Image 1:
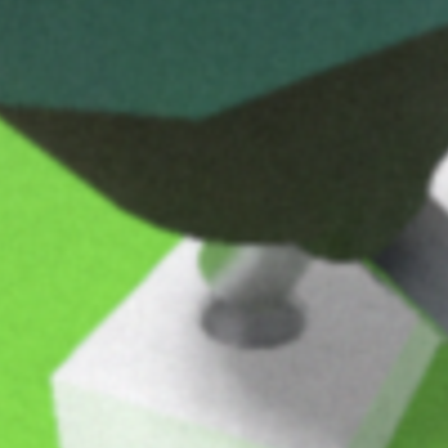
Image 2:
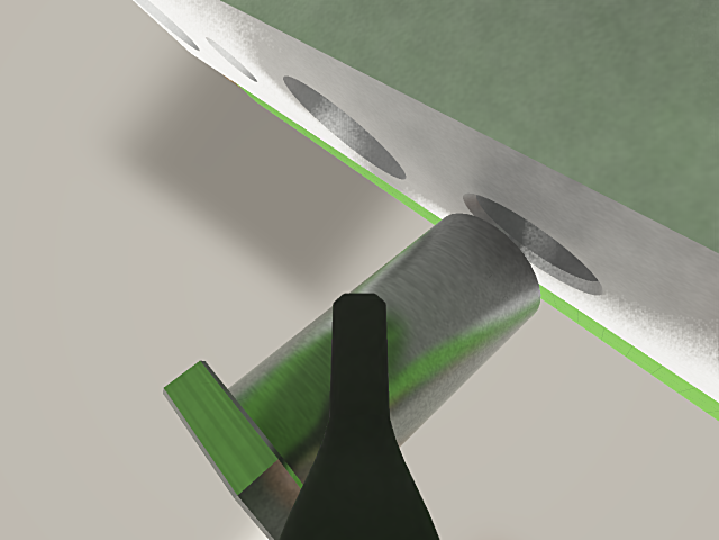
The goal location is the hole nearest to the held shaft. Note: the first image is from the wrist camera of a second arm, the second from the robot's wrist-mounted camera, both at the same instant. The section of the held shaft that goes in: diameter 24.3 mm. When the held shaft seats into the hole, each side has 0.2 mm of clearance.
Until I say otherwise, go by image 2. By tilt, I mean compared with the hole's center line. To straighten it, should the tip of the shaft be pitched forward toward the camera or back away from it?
The tip should be pitched forward toward the camera.

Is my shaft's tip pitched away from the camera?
Yes.

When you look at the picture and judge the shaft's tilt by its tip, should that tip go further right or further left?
The tip should go further left.

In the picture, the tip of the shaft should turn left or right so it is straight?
left

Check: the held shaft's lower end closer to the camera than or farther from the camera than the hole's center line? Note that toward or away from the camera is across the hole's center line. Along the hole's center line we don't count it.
Farther

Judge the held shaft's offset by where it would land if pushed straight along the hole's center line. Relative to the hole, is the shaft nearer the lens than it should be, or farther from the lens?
Farther
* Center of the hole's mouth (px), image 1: (253, 314)
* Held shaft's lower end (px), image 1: (243, 272)
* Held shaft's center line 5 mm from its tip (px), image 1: (252, 259)
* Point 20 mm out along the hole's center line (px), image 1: (255, 242)
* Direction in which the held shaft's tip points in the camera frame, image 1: [-0.38, 0.50, 0.78]
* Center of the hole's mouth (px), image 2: (528, 244)
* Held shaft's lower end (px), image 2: (484, 268)
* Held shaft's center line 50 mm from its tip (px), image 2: (269, 457)
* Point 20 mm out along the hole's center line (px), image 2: (455, 335)
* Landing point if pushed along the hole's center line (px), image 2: (508, 238)
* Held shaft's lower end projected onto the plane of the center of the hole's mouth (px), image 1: (242, 296)
